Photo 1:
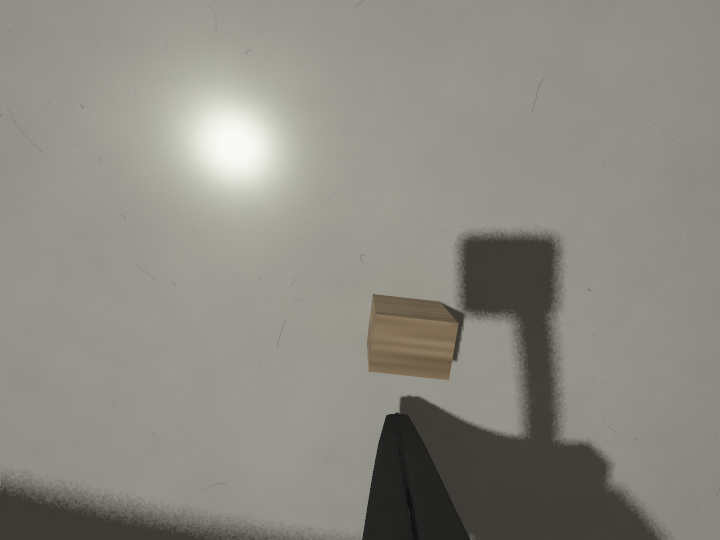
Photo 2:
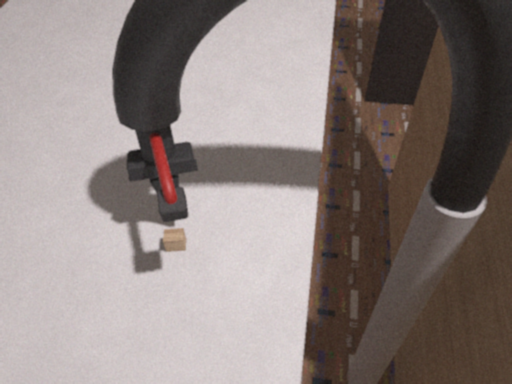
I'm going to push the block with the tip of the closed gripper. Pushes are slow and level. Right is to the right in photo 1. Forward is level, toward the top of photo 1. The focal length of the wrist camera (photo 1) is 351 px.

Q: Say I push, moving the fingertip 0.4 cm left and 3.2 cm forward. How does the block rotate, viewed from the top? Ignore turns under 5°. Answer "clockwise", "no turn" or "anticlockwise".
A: clockwise

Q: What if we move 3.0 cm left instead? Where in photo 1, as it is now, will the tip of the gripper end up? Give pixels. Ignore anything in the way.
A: (319, 420)

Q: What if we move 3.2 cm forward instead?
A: (398, 342)

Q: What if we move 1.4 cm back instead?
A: (396, 453)
